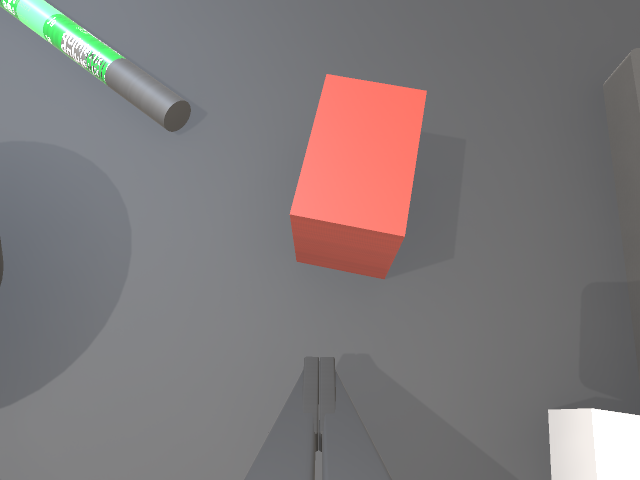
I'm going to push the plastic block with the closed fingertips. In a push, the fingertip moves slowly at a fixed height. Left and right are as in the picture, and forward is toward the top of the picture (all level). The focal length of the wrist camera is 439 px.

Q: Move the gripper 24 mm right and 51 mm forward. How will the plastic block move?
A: It slides, and turns counterclockwise by about 15° (seen from above).

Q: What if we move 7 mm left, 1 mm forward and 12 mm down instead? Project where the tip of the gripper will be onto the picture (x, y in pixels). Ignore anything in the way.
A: (300, 365)

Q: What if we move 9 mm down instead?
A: (319, 367)

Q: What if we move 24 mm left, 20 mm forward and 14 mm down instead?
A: (257, 317)
